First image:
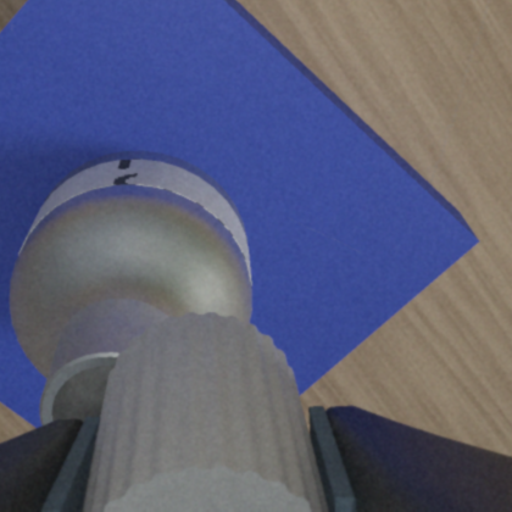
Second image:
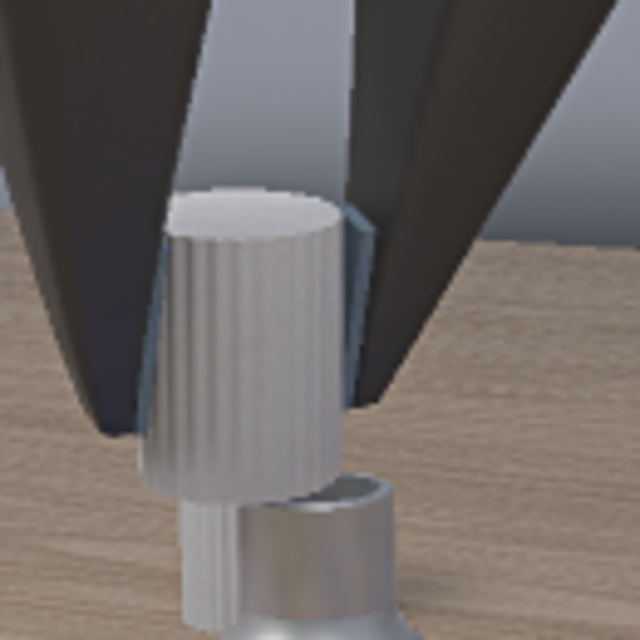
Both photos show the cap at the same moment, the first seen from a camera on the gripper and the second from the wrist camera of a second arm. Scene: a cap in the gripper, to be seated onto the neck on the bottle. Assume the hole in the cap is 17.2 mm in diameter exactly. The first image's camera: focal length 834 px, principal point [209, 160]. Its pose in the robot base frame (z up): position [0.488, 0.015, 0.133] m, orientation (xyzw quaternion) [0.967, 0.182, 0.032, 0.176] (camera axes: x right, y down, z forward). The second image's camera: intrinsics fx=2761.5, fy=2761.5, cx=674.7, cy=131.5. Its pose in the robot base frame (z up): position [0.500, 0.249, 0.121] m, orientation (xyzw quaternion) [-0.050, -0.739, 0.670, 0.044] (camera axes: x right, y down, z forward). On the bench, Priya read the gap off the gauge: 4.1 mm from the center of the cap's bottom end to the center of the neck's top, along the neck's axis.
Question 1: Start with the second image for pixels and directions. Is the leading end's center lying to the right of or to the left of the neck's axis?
left

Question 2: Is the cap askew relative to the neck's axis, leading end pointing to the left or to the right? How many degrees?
left, 1°

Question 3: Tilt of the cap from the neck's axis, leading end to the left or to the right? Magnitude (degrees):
left, 1°

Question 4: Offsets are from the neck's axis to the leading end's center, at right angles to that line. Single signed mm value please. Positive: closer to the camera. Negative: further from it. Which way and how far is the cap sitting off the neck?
8

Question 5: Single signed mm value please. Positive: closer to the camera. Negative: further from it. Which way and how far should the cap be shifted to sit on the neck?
-8

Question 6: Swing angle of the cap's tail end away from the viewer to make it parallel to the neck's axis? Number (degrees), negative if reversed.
7

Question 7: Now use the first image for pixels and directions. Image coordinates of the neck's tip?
[111, 415]

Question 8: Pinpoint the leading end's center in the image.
[201, 401]

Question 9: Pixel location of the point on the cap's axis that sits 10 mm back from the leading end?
[203, 454]

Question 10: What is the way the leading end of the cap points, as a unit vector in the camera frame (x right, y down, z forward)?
[-0.03, -0.23, 0.97]

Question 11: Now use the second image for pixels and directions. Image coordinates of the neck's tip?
[316, 488]

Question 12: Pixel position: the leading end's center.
[239, 470]

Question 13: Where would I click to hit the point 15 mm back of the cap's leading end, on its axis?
[239, 332]

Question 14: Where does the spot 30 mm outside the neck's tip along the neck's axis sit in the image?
[312, 212]

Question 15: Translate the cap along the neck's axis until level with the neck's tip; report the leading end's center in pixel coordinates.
[240, 508]

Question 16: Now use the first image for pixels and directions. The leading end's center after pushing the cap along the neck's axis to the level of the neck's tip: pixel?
[201, 378]
